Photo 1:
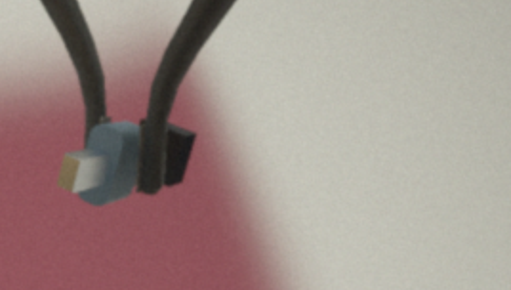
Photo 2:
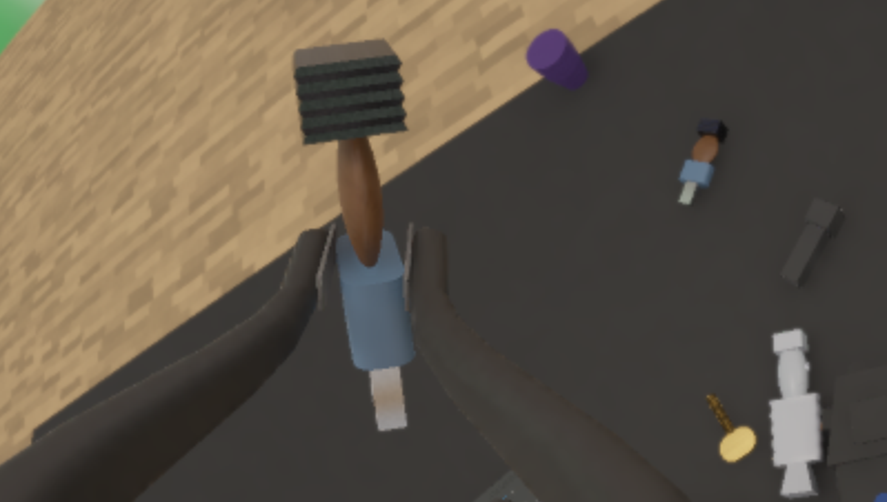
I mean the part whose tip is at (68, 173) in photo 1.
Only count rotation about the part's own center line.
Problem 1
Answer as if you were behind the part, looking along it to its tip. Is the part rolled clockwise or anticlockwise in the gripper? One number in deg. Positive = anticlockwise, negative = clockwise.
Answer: 11
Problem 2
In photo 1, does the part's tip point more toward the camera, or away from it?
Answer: Toward
